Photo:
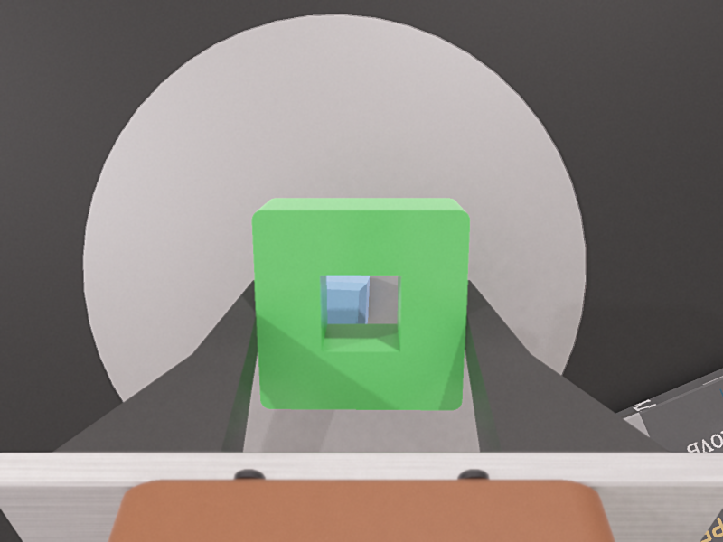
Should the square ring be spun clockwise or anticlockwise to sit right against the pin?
clockwise

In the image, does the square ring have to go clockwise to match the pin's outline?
Yes.

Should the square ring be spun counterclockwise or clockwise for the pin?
Clockwise

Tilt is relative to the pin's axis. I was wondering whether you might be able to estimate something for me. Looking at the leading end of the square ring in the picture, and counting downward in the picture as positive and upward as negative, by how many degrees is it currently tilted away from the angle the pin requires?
-13°

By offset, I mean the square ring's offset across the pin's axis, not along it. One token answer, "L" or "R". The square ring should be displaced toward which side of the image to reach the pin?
L

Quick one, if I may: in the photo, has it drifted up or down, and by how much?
Up, 6.6 mm
